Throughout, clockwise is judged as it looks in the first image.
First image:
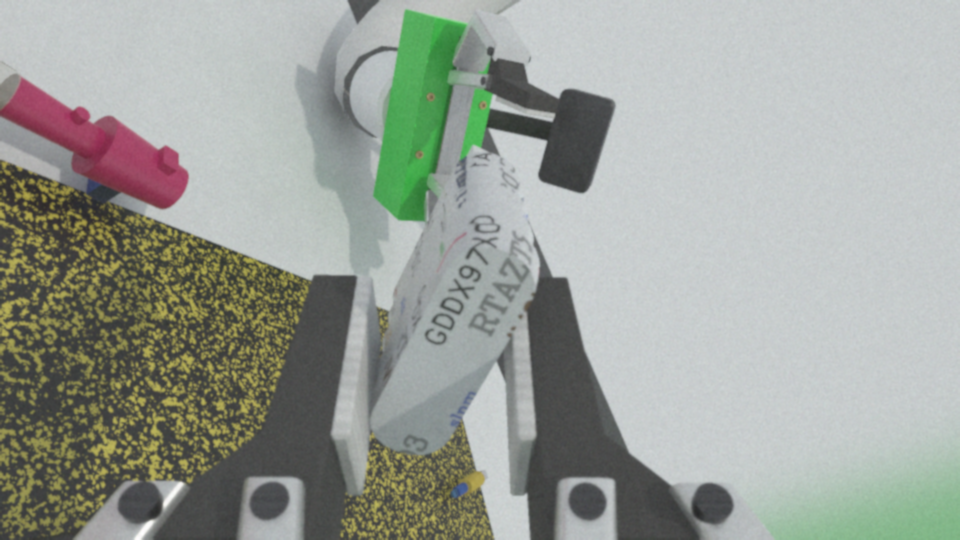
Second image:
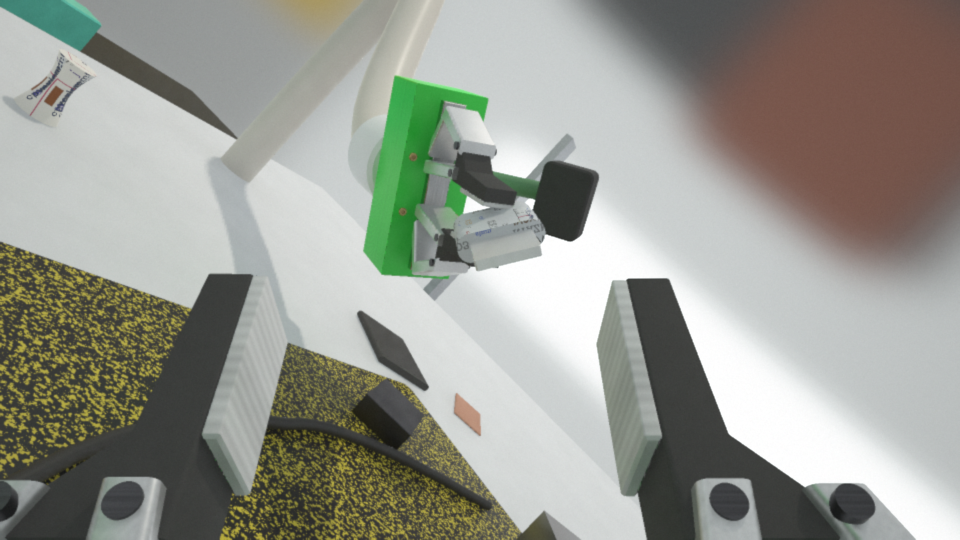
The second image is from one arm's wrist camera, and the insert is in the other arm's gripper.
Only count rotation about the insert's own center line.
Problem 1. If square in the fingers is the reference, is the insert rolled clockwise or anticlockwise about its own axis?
Clockwise

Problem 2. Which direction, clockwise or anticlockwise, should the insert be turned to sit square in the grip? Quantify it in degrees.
Anticlockwise, 25.3 degrees

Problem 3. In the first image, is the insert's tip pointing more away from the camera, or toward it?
Away
